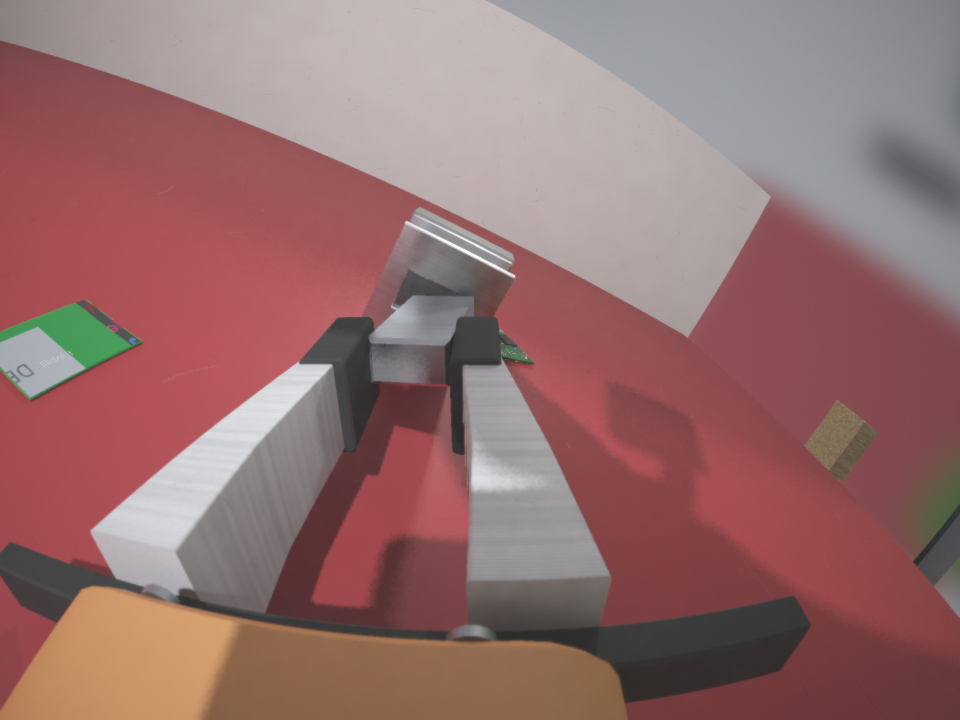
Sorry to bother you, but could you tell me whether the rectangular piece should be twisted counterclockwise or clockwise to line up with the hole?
Clockwise

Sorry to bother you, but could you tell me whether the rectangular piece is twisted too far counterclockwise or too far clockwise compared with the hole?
Counterclockwise

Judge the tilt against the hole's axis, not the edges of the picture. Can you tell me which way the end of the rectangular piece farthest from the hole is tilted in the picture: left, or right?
Left

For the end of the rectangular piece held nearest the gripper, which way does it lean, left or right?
left

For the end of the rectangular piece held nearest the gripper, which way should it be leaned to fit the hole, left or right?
right

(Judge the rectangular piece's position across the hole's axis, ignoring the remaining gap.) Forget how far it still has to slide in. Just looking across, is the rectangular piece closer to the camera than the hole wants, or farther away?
farther away

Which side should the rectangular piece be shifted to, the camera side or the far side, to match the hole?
The camera side, 0.7 mm.

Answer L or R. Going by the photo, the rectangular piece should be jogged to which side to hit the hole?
L
